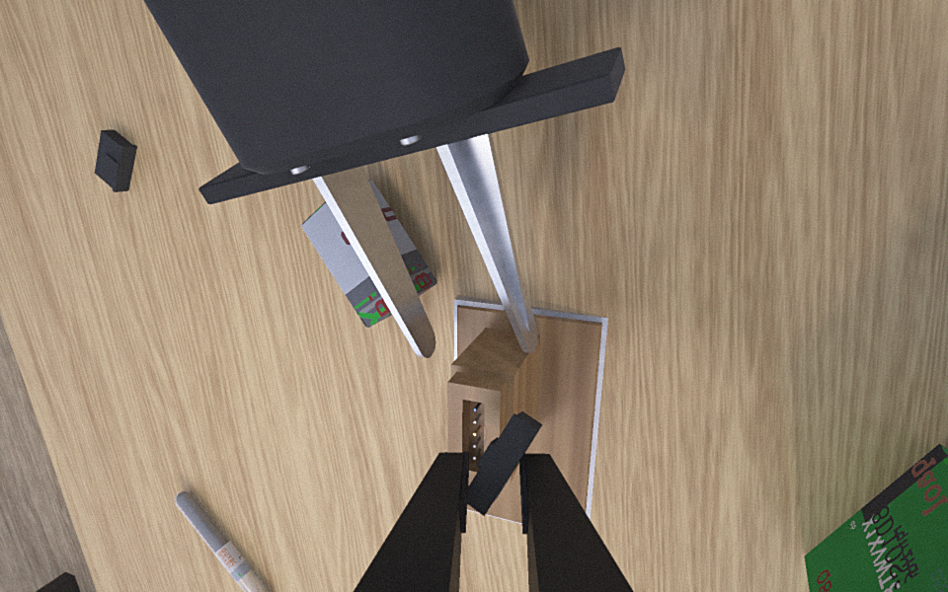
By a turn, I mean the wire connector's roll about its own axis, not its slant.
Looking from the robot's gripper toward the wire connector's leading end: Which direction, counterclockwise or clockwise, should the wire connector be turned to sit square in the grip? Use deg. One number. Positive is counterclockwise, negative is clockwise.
32
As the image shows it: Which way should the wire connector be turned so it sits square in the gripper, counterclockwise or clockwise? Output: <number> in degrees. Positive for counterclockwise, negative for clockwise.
32
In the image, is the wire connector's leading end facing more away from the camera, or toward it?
Away
